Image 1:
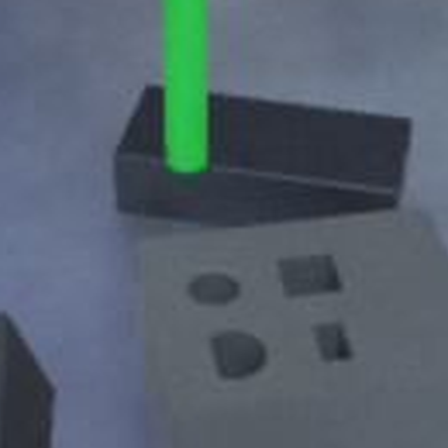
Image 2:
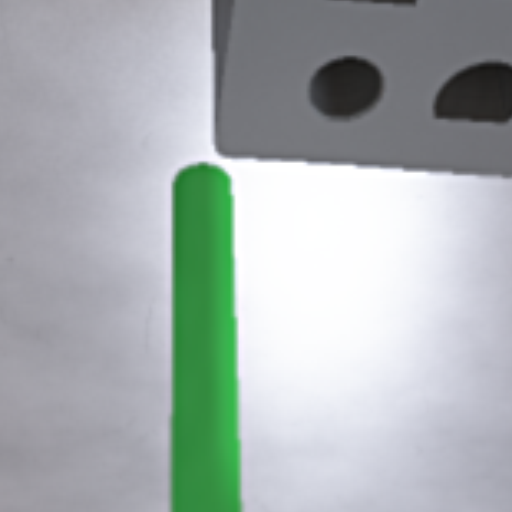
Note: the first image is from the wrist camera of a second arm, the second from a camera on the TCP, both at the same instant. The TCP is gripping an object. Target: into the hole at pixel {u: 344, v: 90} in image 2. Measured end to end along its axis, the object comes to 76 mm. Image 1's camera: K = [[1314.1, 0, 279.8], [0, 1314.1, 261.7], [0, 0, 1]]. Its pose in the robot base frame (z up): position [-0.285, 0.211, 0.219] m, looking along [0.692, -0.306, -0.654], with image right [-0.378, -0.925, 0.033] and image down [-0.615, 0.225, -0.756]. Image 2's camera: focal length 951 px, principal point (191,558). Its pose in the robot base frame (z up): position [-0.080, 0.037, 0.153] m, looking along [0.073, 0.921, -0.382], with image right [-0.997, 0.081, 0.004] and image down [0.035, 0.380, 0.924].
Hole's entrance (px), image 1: (214,286)
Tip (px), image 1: (187,162)
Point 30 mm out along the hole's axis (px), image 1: (214,170)
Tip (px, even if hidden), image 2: (202,181)
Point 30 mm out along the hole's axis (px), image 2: (359,254)
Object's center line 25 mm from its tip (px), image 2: (204,330)
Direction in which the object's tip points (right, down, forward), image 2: [0.00, -0.92, 0.38]
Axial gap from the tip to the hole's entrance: 17.1 mm
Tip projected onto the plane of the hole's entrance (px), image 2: (201,91)
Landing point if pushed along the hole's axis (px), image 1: (188,224)
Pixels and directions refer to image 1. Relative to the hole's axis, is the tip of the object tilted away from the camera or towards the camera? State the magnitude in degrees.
0°
